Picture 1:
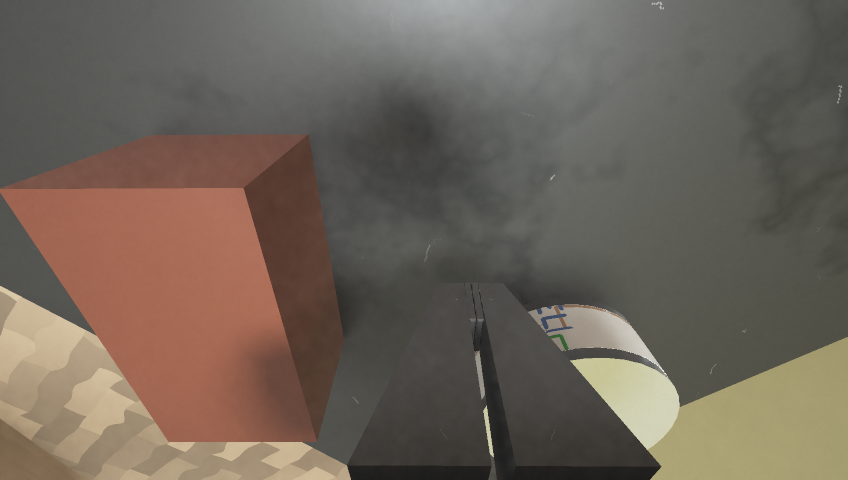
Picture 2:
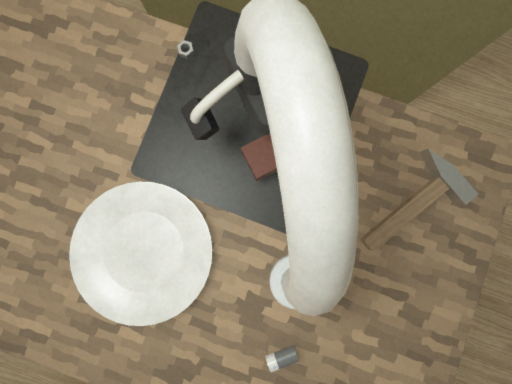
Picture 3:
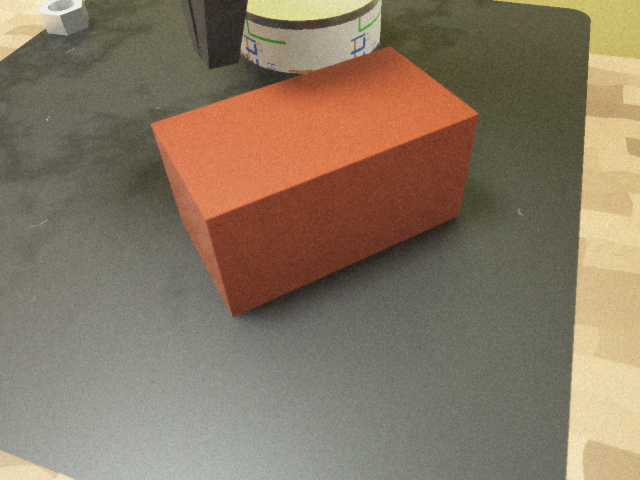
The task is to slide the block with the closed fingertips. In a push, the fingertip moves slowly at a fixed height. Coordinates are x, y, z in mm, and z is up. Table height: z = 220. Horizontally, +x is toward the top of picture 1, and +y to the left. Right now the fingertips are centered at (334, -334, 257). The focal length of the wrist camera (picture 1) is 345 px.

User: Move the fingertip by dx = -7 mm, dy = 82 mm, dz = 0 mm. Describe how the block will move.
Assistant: It slides along with almost no turn.

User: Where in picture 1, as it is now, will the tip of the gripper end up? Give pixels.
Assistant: (226, 313)

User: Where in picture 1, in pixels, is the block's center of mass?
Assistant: (236, 293)

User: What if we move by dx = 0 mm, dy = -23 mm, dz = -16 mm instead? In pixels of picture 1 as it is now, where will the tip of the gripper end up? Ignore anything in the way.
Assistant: (526, 269)
